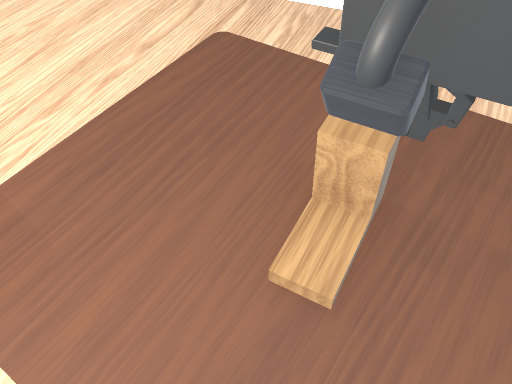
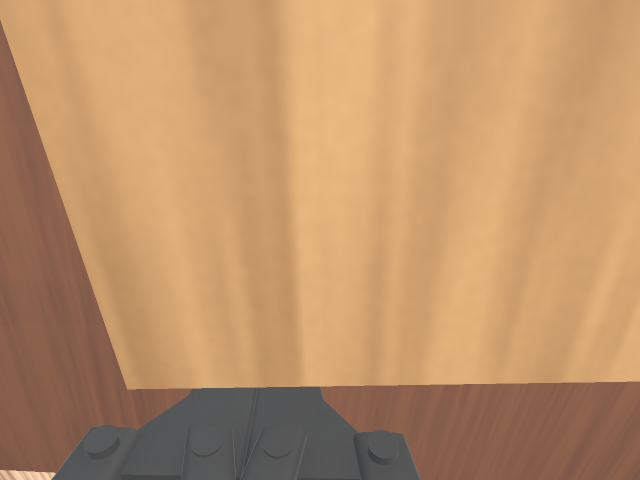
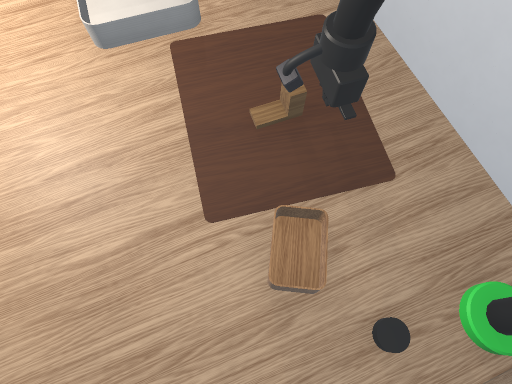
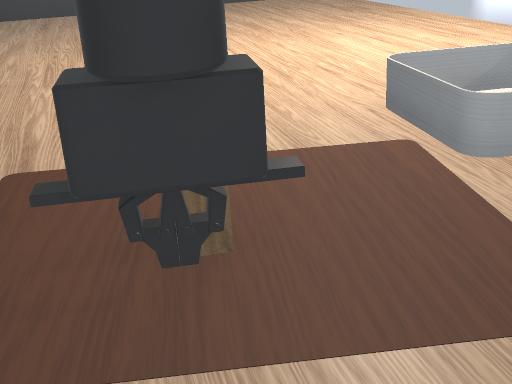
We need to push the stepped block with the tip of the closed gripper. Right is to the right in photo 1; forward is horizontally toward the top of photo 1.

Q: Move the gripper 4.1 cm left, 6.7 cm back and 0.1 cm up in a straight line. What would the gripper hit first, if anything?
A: The stepped block
